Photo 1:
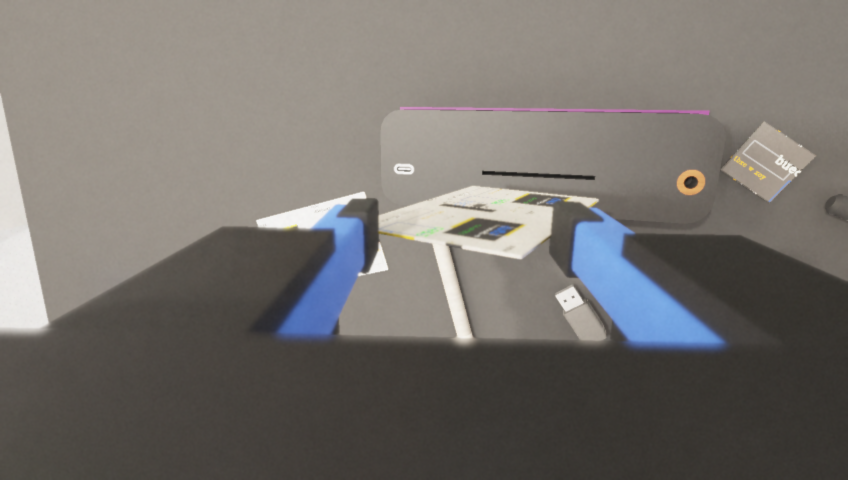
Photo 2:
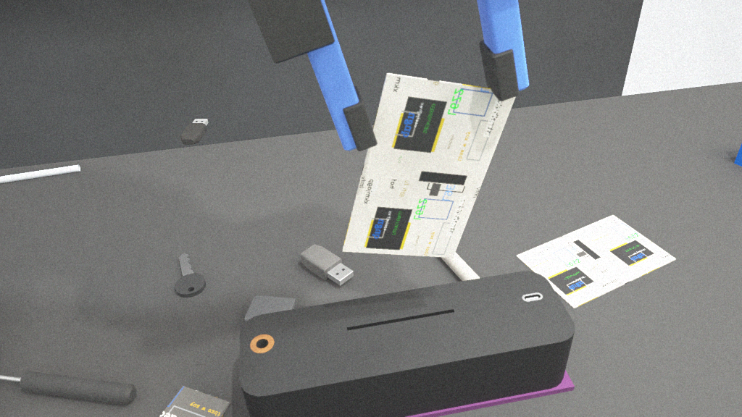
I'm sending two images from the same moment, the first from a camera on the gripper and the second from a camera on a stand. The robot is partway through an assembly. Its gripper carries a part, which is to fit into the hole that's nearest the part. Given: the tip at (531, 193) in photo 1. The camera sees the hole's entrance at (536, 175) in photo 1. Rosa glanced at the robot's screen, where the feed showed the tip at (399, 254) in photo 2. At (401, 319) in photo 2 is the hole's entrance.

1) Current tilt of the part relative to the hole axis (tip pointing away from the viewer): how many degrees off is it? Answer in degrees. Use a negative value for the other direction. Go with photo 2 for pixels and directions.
-3
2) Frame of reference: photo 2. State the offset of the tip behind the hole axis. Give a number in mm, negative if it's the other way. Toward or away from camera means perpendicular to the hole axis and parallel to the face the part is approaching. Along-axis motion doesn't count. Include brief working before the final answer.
Tip at (399, 254), hole at (401, 319)
Gap along the axis ≈ 42.5 mm
Pushed straight in, it lands at (400, 317)
Its miss has a component of 2.5 px away from the viewer
Scale that way ≈ 1.49 px/mm
Offset = 2.5 / 1.49 = 1.7 mm
So: 1.7
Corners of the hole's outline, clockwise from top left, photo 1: (482, 170), (594, 175), (594, 180), (482, 174)
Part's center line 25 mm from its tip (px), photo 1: (509, 202)
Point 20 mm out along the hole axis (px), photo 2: (400, 291)
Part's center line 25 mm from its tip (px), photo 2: (412, 211)
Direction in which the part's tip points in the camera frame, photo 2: [-0.22, 0.81, 0.55]
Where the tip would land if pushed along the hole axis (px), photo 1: (536, 178)
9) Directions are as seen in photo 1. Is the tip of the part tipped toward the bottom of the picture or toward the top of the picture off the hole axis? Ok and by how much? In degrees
0 deg
